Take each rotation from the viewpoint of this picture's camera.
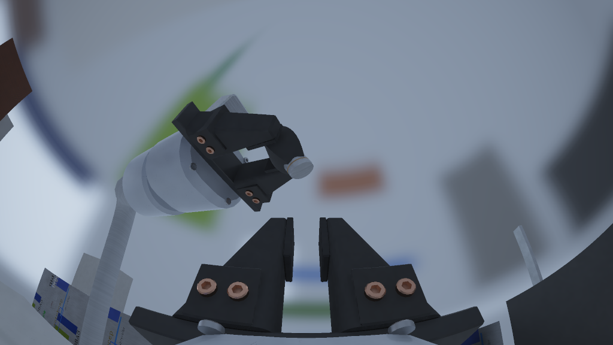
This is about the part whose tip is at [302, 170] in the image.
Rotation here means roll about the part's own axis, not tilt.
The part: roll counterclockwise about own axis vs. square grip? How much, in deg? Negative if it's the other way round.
-12
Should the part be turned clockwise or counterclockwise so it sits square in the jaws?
counterclockwise
